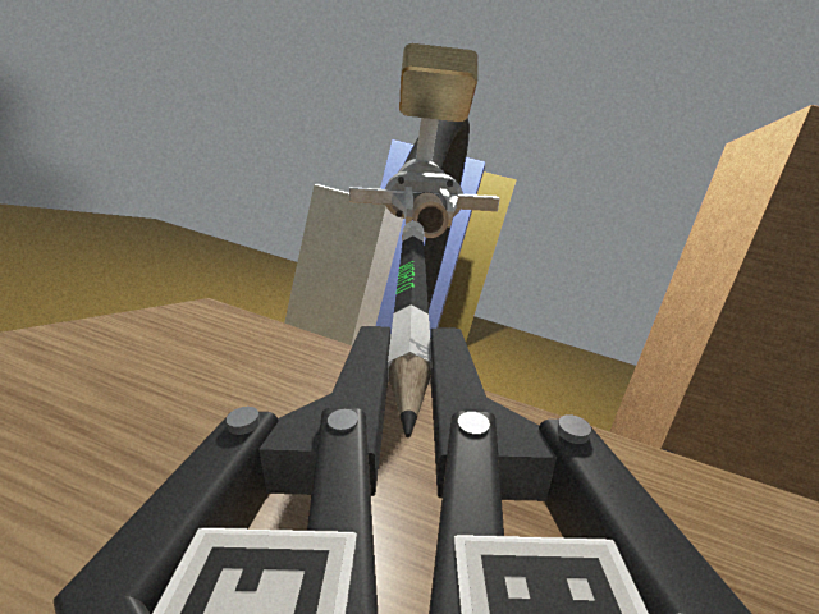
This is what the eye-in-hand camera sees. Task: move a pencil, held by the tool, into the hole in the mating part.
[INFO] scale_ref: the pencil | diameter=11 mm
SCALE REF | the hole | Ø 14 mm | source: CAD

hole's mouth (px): [430, 220]
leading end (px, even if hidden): [413, 231]
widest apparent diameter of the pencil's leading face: 17 px
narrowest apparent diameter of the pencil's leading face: 17 px
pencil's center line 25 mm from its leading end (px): [412, 244]
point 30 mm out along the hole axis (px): [434, 232]
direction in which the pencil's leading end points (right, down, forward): [0.01, -0.42, 0.91]
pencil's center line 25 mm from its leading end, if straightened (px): [414, 243]
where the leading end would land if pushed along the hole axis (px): [413, 228]

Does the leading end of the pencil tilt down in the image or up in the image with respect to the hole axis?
up

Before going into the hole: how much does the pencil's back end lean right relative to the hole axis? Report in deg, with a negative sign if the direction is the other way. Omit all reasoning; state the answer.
-1.2

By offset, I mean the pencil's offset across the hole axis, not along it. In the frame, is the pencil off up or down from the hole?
down

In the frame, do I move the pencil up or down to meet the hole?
up
